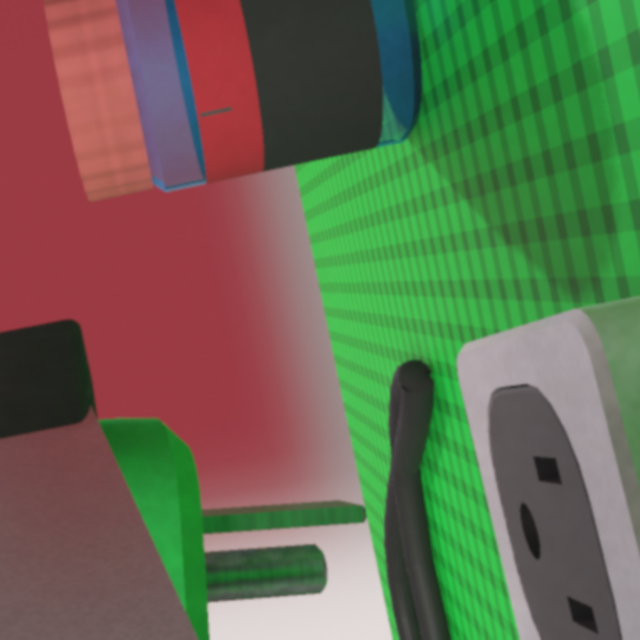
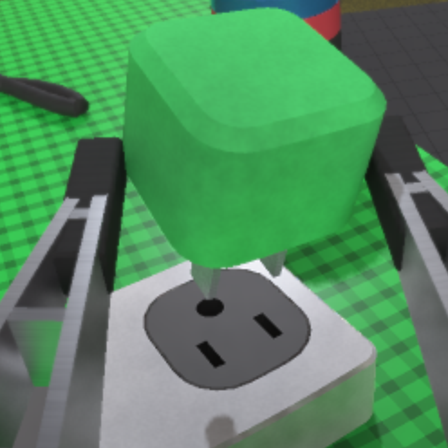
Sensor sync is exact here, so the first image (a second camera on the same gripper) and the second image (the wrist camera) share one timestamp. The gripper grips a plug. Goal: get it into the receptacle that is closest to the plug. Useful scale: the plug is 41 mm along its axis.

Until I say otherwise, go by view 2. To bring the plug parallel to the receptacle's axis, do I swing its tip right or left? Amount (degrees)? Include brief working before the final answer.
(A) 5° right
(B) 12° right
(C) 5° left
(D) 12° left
Tip at [221, 256]
30 mm back along its center line: [246, 122]
If it were straight, that would be at [202, 109]
The difference has a component of 41.3 px right
At about 6.6 px/mm, that's 41.3 / 6.6 = 6.3 mm
Its back end leans asin(6.3 / 30) = 12° that way, so its tip points left
Answer: B
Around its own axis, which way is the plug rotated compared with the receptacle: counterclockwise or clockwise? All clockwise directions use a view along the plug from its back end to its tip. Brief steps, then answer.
Across its tip, its midline runs from [184, 267] to [255, 245]
Matched to the receptacle, that would run from [185, 268] to [254, 244]
So it's rolled about 2° clockwise
Answer: clockwise
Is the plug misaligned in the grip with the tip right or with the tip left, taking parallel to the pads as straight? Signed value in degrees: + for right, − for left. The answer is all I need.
-11
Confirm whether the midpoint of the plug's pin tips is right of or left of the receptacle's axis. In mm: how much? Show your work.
Tip at [221, 256], receptacle at [225, 324]
Gap along the axis ≈ 19.4 mm
Pushed straight in, it lands at [230, 329]
Its miss has a component of 4.7 px right
Scale that way ≈ 5.23 px/mm
Offset = 4.7 / 5.23 = 0.9 mm
Answer: right, 0.9 mm
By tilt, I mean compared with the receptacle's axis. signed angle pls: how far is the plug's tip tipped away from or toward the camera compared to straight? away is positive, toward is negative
+8°
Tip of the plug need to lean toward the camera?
Yes
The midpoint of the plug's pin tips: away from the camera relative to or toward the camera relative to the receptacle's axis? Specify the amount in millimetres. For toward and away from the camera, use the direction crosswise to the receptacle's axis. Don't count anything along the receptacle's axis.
toward, 1.5 mm
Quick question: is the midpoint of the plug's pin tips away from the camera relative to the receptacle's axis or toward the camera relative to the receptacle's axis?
toward
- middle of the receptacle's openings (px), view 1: [547, 536]
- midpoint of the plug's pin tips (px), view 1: [341, 576]
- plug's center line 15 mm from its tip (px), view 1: [181, 589]
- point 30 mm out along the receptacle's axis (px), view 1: [227, 596]
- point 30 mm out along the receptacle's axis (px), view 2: [209, 204]
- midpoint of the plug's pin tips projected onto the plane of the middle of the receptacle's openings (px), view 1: [553, 536]
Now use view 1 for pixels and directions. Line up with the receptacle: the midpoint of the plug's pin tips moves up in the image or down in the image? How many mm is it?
up, 0.1 mm
